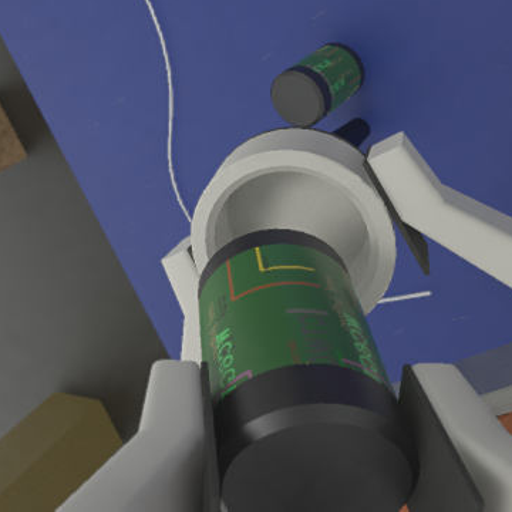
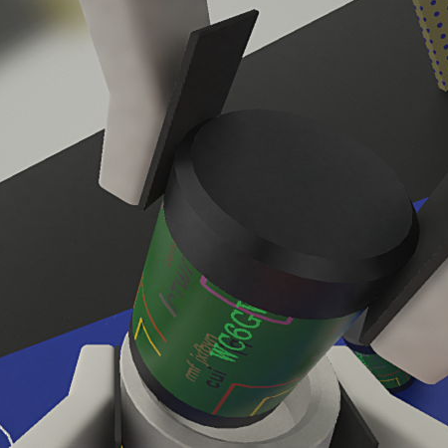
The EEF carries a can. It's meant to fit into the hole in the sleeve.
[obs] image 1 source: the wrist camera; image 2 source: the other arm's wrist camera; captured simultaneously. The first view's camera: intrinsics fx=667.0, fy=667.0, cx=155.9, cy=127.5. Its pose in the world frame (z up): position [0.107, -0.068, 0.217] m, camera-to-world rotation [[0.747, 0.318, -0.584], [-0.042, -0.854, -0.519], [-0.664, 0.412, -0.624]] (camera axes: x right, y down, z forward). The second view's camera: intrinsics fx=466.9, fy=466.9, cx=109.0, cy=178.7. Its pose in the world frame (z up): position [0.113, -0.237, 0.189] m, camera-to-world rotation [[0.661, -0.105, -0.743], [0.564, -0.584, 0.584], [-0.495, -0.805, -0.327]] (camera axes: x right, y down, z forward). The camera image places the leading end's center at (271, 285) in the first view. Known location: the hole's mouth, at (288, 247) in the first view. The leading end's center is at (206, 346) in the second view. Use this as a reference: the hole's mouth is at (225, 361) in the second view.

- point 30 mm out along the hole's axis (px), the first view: (274, 307)
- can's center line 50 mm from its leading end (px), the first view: (312, 472)
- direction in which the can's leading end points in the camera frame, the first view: [0.01, -0.44, 0.90]
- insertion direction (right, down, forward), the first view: [0.29, -0.25, 0.93]
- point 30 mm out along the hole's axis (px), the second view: (239, 256)
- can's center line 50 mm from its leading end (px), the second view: (290, 186)
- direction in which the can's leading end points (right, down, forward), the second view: [-0.11, 0.73, 0.68]
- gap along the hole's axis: 8.7 mm
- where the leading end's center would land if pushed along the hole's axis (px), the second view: (203, 374)
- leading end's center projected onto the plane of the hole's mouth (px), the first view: (276, 269)
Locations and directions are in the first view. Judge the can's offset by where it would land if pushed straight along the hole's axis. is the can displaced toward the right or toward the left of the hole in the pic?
toward the left
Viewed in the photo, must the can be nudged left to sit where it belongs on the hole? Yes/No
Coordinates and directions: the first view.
No
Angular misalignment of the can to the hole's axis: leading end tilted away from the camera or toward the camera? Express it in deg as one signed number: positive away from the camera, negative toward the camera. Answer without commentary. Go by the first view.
-8
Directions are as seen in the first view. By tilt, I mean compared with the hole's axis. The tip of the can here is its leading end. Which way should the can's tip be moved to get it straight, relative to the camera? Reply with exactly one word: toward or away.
away
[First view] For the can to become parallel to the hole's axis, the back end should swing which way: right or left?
left
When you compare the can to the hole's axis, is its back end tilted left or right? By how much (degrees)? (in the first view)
right, 17°
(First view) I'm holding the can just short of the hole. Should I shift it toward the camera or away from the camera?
I should shift it toward the camera.
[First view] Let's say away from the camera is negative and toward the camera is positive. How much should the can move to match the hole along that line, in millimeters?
+6.9 mm
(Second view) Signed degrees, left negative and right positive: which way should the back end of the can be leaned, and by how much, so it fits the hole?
-12°
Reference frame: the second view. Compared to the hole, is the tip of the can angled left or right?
Left.
